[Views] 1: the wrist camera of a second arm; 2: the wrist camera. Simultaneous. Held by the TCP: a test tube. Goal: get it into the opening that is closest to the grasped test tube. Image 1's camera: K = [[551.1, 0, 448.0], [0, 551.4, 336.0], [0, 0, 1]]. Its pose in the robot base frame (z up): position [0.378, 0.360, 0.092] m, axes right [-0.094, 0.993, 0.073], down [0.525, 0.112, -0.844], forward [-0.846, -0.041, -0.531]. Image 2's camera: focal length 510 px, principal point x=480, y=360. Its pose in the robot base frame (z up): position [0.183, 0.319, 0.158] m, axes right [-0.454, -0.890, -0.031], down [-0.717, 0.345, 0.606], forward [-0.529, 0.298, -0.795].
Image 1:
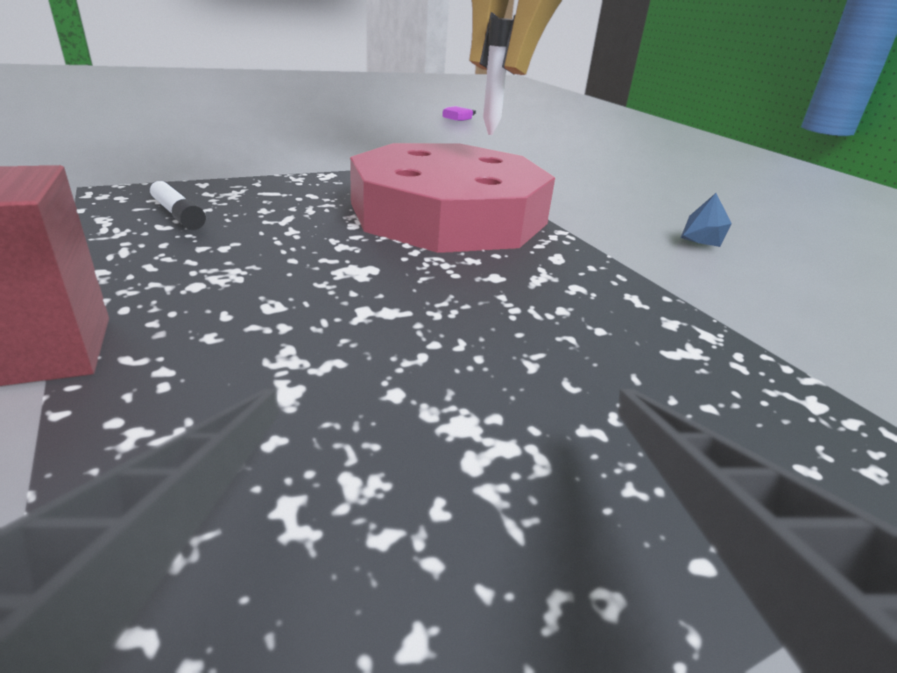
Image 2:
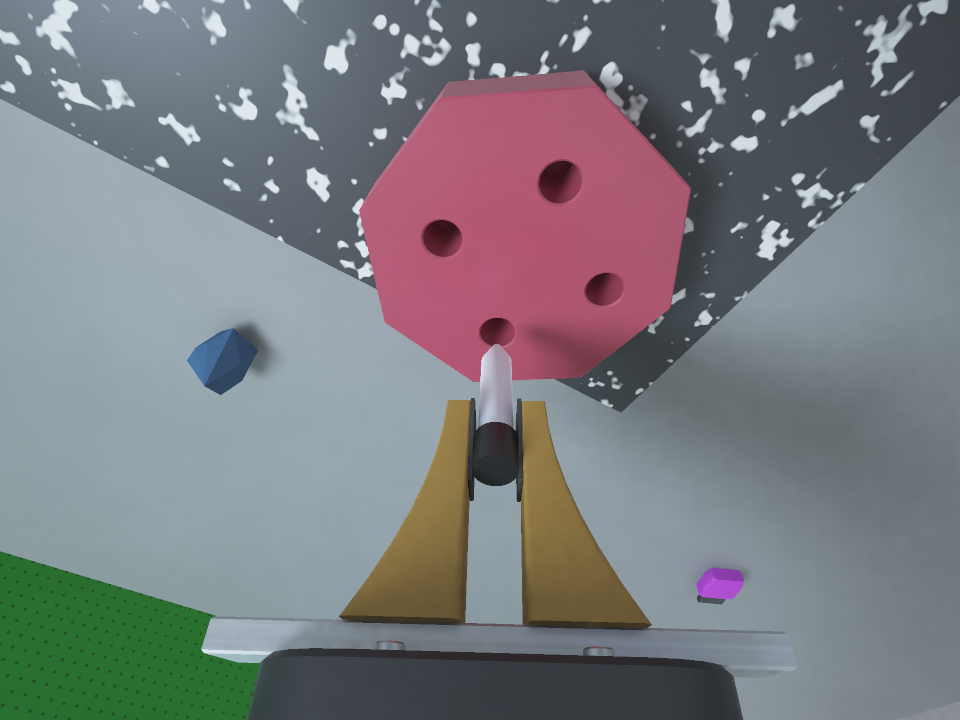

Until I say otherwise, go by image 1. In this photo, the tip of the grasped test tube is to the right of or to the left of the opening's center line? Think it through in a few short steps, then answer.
Tip at x=490, y=134, opening at x=490, y=159
Gap along the axis ≈ 12.7 mm
Pushed straight in, it lands at x=487, y=161
Its miss has a component of 3.2 px to the left
Scale that way ≈ 2.04 px/mm
Offset = 3.2 / 2.04 = 1.6 mm
So: left
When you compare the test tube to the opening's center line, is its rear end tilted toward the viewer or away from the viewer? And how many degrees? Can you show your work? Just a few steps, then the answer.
If it were straight, the test tube would be seen about 78° from end-on
It's seen about 77° from end-on
Its rear end leans 78 - 77 = 1° toward the viewer, so its tip points away from the viewer
So: toward, 1 degree
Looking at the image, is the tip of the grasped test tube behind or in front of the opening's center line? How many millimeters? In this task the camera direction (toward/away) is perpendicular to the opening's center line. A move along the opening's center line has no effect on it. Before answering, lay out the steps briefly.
Image 1: tip at x=490, y=134, opening at x=490, y=159
Image 2: tip at x=496, y=346, opening at x=497, y=333
Let g be the gap along the axis, d the offset away from image 1's camera, and s the offset to the right in image 1
s ≈ -1.6 mm
In image 1 it looks 11.4 mm out along the axis: 0.97 g + 0.24 d = 11.4
In image 2 it looks 3.9 mm out along the axis: 0.56 g + 0.74 d + 0.37 s = 3.9
Solving: g = 12.6 mm, d = -3.5 mm
So: in front, 3.5 mm
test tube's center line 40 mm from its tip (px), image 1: x=499, y=39
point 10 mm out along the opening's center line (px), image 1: x=493, y=139
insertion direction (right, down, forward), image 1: [-0.07, 0.84, 0.53]
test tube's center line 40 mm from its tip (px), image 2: x=495, y=444
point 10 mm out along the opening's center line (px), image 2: x=497, y=352
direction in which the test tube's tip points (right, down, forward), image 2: [0.03, -0.59, 0.81]
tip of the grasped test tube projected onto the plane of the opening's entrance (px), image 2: x=496, y=323
